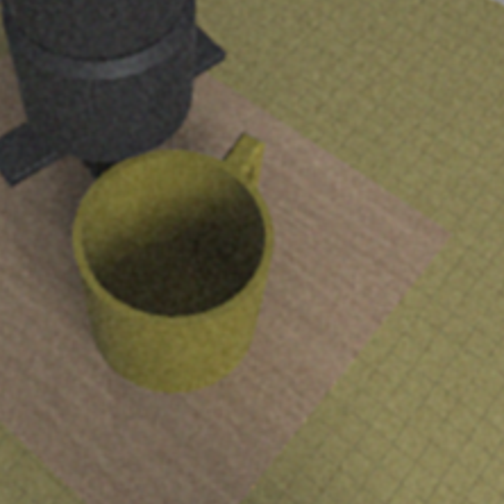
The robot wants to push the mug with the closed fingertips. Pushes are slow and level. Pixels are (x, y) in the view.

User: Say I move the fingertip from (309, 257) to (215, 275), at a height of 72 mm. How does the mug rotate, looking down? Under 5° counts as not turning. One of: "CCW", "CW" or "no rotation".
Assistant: CW
